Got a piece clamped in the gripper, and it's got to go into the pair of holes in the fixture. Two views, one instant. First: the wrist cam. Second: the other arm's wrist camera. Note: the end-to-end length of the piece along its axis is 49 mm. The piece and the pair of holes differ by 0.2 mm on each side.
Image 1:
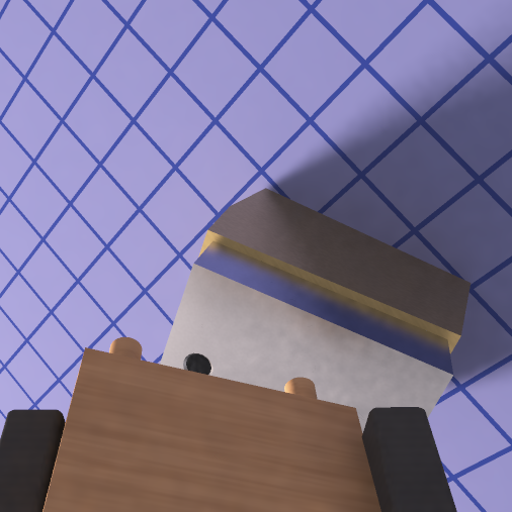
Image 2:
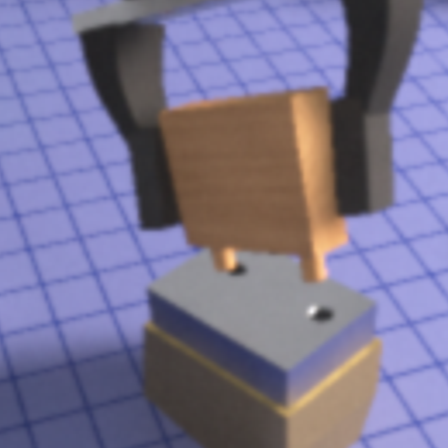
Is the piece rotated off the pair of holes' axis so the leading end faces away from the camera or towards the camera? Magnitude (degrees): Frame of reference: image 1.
towards, 8°
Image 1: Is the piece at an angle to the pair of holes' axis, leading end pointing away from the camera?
no
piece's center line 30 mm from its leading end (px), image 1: x=216, y=496
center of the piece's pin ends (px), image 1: x=215, y=366
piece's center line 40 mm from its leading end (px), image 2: x=242, y=134
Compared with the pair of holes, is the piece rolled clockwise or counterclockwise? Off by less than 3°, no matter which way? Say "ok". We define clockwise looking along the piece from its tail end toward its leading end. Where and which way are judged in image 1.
ok
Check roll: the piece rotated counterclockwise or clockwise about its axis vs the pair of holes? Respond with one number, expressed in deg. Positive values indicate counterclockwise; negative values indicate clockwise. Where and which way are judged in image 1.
-1
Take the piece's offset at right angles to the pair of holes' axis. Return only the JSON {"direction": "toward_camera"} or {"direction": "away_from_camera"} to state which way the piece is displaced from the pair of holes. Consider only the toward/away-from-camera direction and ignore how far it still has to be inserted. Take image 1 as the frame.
{"direction": "toward_camera"}
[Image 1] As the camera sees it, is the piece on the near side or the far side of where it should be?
the near side
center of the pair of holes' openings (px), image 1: x=265, y=398
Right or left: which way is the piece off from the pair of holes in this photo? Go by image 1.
It's off to the left.
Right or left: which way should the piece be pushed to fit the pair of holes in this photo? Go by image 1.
It should be pushed to the right.
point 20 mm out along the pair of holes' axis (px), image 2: x=277, y=239
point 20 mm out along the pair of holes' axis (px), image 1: x=247, y=448
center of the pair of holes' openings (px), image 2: x=277, y=290
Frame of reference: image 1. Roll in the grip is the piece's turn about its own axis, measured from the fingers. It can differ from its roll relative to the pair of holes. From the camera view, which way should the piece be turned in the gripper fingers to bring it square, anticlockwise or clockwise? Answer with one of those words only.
anticlockwise
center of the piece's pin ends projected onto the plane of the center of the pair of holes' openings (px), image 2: x=268, y=335
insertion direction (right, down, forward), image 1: [0.29, -0.32, 0.90]
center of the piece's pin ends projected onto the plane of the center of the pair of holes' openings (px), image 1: x=241, y=316
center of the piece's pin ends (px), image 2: x=267, y=274
